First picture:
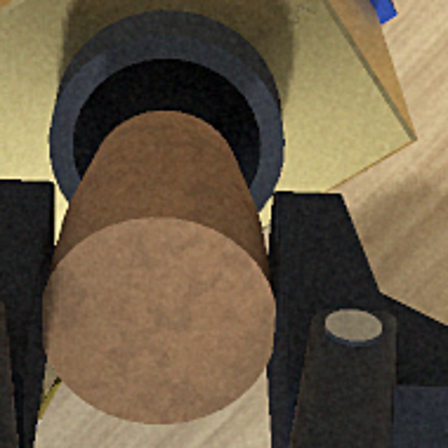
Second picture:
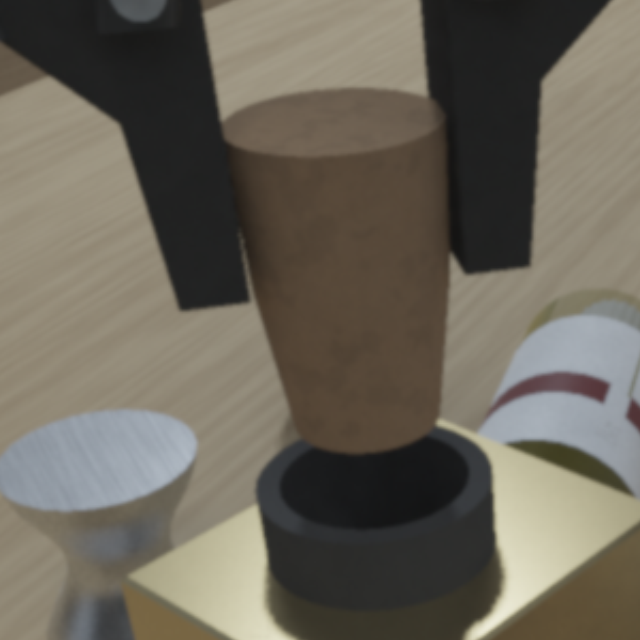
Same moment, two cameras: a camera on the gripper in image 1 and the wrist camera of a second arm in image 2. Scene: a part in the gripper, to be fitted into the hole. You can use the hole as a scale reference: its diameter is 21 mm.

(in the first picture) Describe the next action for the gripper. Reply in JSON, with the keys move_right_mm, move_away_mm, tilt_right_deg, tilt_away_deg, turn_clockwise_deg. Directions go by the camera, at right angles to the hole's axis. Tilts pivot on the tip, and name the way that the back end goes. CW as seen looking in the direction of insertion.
{"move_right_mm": 0.0, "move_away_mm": -0.5, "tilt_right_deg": 0, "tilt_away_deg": 0, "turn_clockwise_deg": 0}
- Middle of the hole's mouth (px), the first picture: (166, 148)
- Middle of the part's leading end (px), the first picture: (165, 178)
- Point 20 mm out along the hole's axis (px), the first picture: (163, 225)
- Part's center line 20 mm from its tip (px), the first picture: (161, 264)
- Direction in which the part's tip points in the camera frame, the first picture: [-0.01, -0.46, 0.89]
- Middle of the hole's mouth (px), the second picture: (374, 477)
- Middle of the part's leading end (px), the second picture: (367, 416)
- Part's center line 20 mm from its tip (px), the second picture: (347, 238)
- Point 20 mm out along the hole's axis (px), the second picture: (355, 309)
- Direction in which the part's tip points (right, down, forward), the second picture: [0.03, 0.81, 0.58]
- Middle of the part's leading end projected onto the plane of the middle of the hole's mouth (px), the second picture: (374, 475)
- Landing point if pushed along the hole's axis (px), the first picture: (166, 151)
